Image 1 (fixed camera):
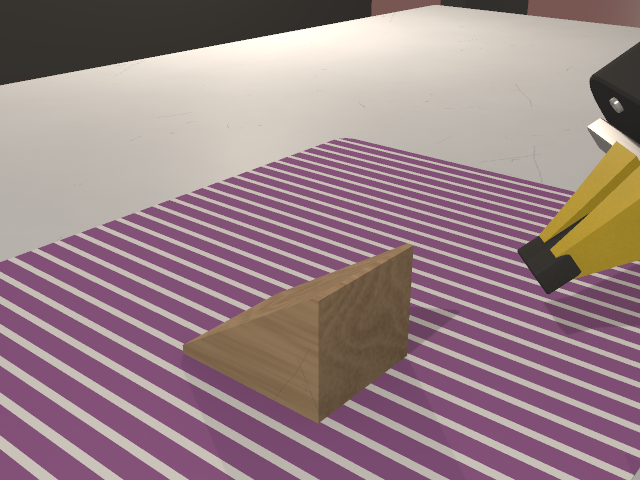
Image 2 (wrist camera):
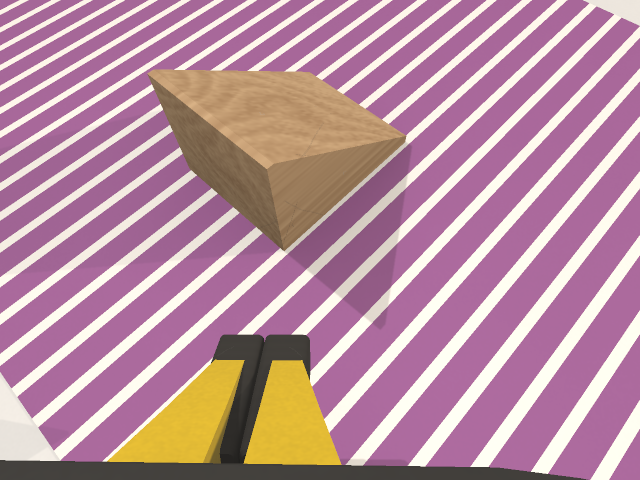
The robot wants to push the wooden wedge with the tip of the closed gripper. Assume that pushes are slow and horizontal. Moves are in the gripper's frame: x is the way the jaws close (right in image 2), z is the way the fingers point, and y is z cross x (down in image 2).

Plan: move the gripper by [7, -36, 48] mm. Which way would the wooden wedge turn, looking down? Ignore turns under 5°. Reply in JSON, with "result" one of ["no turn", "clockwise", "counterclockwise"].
{"result": "counterclockwise"}

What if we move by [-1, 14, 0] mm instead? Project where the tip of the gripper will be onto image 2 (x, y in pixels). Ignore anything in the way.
[267, 409]

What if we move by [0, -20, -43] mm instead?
[188, 467]
